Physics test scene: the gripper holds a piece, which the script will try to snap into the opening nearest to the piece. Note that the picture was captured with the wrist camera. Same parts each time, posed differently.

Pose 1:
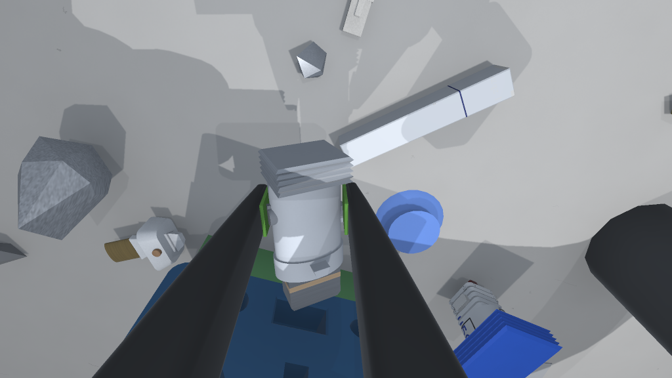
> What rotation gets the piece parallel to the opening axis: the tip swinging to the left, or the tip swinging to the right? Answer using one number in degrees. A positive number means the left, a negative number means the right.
20

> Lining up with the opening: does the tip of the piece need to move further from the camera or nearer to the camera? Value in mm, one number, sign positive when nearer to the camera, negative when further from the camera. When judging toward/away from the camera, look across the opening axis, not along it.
-3.7

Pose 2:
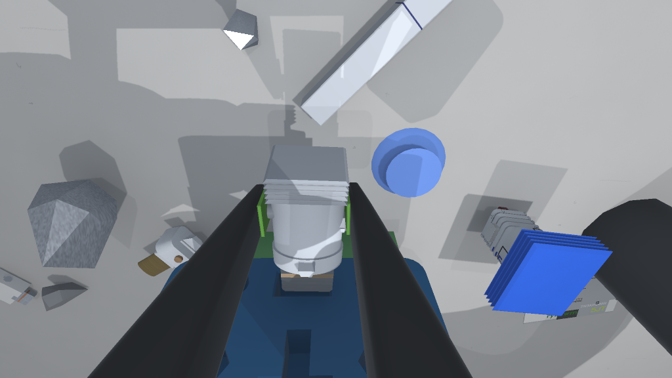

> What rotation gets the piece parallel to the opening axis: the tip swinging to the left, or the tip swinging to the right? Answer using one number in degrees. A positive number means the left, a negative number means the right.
-1

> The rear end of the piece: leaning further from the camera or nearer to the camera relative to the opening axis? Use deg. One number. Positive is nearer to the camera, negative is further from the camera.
6

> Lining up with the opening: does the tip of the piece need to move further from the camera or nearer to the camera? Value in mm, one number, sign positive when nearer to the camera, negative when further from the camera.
-1.7

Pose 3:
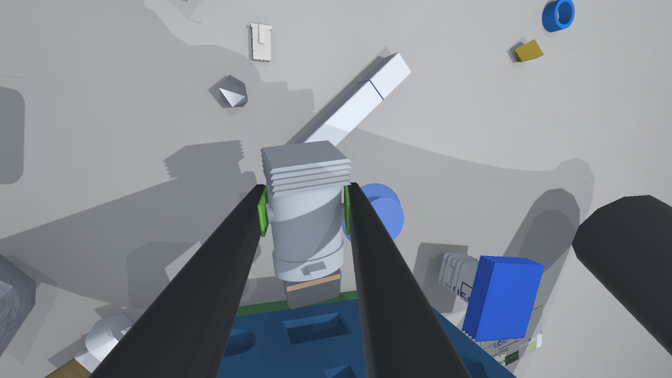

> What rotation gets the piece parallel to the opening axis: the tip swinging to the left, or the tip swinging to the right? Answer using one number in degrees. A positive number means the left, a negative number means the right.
4

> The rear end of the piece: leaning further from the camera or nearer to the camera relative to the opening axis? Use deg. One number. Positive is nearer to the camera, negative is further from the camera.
16

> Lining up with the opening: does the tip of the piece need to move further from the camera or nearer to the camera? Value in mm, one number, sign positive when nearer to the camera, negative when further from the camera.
5.7

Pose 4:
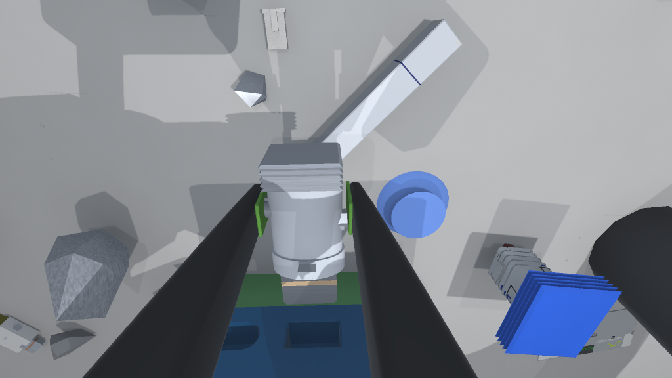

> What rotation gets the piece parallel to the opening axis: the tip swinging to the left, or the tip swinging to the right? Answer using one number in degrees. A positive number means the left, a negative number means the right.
0

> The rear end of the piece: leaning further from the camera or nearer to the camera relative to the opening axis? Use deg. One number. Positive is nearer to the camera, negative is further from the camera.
0

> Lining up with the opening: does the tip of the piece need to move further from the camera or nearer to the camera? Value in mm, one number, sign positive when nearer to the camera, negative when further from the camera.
0.0

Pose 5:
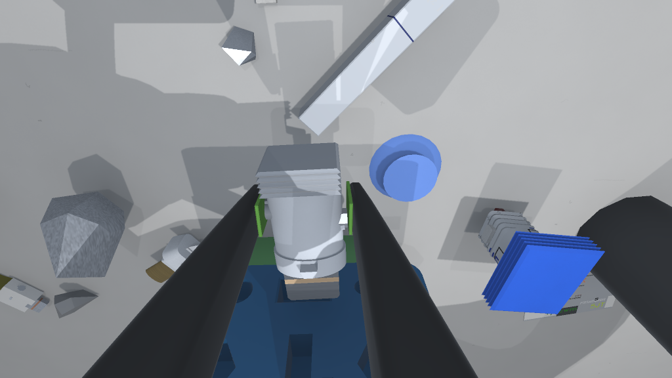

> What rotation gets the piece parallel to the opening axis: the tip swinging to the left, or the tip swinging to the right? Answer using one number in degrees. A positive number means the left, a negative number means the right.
2

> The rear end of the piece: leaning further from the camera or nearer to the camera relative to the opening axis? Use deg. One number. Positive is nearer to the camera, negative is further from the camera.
-1

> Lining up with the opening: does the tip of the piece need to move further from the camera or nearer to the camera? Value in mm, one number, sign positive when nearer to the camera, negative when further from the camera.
-11.0

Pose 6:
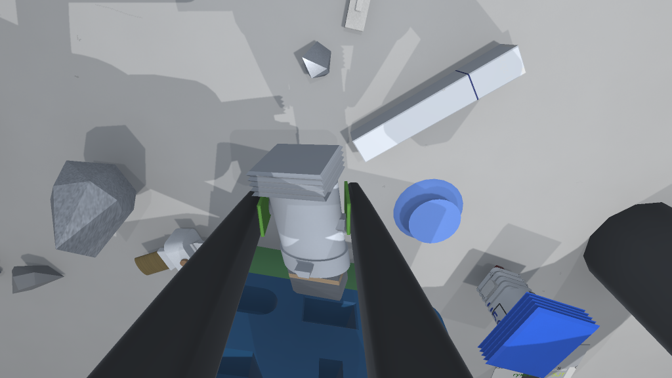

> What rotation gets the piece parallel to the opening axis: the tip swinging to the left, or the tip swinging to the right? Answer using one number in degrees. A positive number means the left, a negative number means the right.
18

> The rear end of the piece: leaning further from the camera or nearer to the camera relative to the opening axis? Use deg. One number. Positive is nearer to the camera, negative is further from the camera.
10

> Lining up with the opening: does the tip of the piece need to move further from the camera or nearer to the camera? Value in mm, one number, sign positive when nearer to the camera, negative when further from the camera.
-2.7

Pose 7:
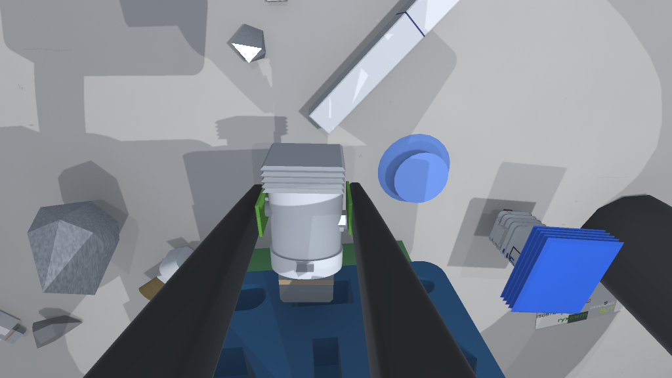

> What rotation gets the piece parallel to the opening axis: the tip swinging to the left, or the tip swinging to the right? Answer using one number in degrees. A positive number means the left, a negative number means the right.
-2

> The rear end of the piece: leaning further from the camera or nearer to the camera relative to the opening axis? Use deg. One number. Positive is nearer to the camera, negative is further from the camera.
2

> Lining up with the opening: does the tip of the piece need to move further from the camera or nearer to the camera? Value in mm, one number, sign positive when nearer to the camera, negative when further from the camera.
-3.1

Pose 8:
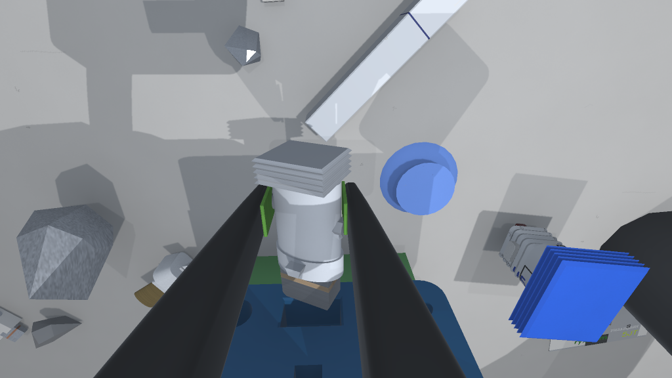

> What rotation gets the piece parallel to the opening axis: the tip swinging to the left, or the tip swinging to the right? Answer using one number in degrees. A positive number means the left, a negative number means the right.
0

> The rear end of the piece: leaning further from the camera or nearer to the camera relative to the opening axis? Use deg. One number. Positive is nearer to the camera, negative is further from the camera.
0

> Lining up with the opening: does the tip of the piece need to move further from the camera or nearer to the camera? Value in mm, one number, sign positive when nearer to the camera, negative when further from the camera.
6.0
